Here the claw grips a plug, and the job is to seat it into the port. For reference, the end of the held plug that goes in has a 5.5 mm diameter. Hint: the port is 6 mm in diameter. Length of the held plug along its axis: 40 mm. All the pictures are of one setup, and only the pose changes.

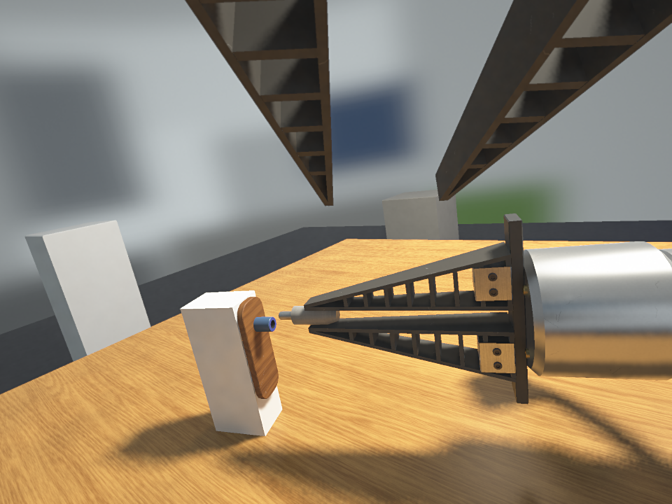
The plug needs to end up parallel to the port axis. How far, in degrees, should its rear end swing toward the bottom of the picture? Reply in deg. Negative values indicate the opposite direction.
0
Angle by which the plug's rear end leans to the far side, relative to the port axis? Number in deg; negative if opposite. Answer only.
0
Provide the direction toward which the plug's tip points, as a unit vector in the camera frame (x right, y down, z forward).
[-0.94, 0.08, 0.33]
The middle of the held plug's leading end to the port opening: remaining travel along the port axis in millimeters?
9.4 mm

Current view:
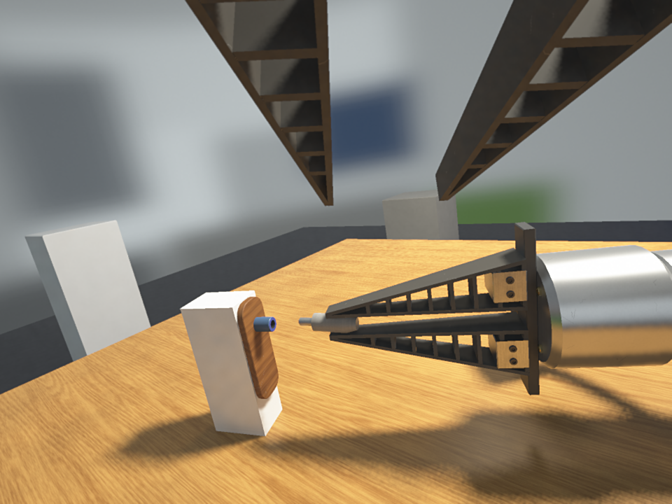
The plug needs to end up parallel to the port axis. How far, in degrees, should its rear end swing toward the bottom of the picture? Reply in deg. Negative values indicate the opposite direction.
-3
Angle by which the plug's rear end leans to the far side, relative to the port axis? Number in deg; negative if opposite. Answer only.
0
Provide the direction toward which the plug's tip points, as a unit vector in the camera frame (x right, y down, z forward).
[-0.94, 0.03, 0.34]
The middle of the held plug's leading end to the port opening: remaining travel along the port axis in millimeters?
18.5 mm

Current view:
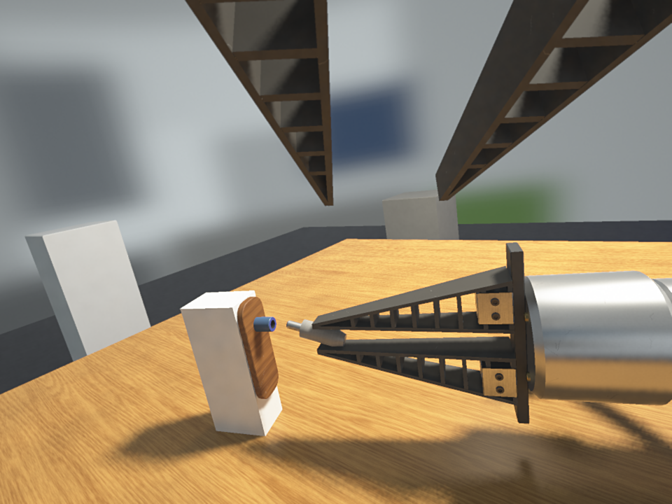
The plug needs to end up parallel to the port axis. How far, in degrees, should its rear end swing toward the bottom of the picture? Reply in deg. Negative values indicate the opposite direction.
-15
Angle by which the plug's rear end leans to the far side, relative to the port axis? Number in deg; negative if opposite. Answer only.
8
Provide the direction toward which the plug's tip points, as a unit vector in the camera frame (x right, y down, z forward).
[-0.95, -0.21, 0.24]
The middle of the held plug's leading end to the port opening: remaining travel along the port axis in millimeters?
11.0 mm

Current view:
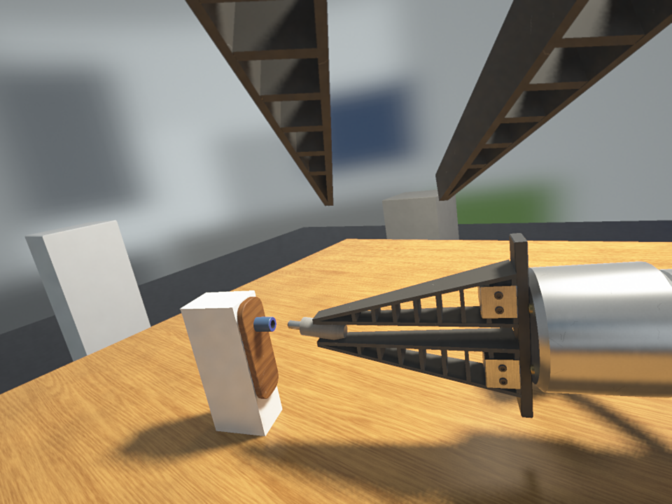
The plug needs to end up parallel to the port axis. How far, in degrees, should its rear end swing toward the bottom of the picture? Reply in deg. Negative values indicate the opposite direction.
-7
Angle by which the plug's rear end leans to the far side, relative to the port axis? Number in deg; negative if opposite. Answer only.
-1
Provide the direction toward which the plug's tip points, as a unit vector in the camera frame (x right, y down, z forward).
[-0.93, -0.04, 0.36]
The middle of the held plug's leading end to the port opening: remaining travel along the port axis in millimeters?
12.0 mm

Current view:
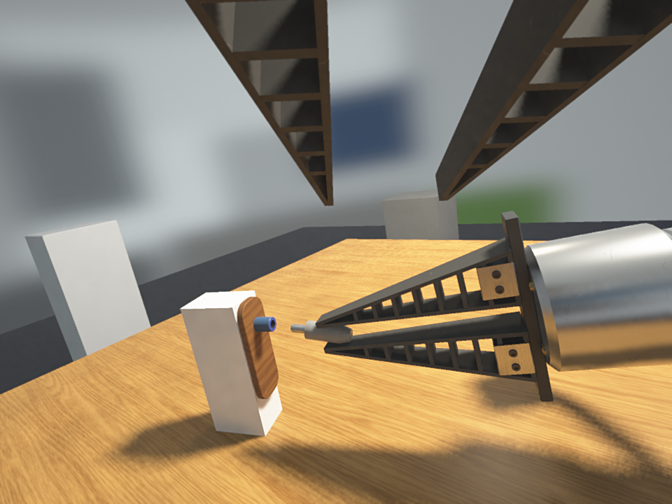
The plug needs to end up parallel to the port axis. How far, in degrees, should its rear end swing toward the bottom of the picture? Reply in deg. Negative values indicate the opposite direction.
-7
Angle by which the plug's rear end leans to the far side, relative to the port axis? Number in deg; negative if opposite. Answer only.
4
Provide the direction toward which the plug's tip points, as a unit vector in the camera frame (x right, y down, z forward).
[-0.96, -0.05, 0.28]
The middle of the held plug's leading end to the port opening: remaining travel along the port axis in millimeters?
15.5 mm

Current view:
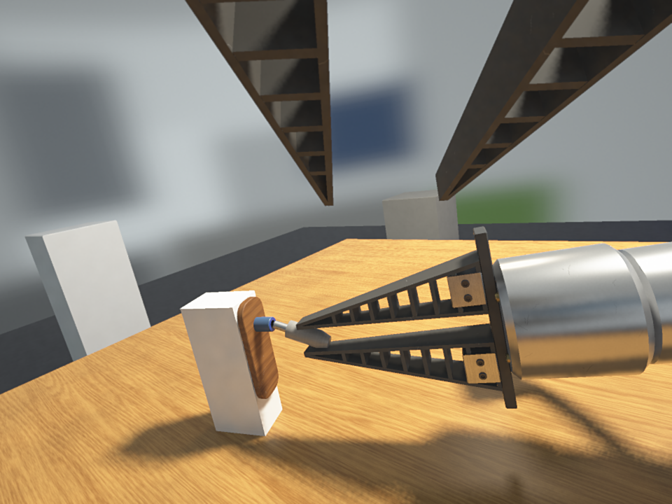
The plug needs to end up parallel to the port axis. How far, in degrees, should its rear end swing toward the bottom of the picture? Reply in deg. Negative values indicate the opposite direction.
-17
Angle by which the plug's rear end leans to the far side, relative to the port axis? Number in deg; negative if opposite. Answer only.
8
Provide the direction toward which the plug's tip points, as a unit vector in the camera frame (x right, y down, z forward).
[-0.94, -0.24, 0.24]
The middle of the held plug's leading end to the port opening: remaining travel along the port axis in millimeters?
0.8 mm

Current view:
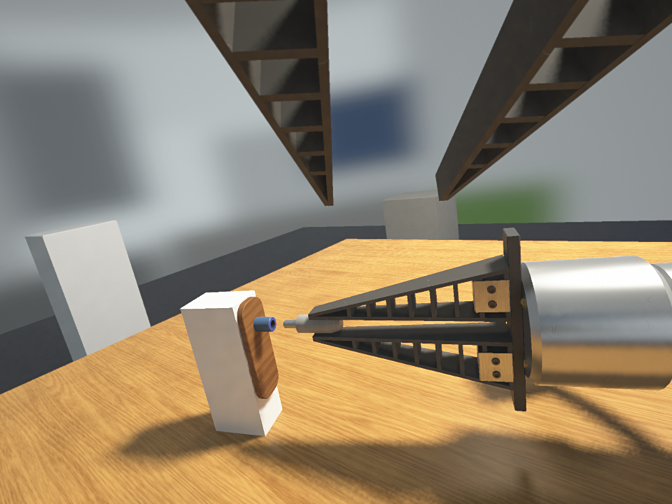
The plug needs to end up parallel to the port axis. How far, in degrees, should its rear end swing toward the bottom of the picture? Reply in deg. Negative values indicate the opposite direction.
0
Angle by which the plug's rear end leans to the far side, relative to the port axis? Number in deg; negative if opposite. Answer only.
0
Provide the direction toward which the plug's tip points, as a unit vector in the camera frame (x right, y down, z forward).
[-0.94, 0.08, 0.33]
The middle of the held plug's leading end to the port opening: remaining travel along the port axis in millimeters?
8.9 mm

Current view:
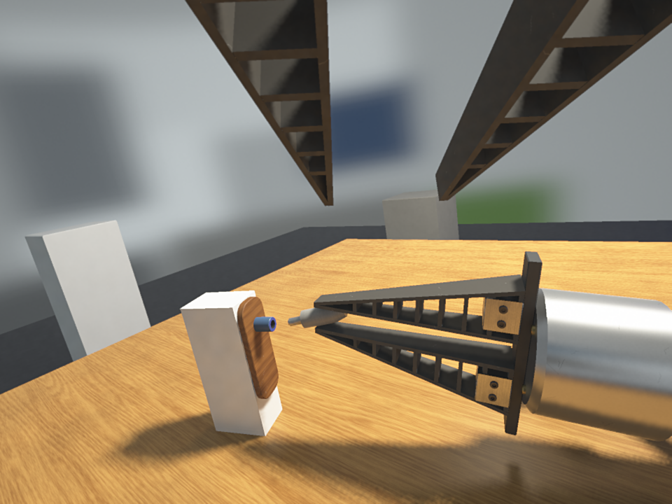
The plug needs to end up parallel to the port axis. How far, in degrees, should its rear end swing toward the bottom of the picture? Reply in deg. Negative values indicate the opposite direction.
10
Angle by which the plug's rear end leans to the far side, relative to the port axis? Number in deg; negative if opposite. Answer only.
0
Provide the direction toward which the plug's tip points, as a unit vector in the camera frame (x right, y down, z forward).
[-0.93, 0.24, 0.29]
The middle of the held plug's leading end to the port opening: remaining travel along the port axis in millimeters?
12.0 mm
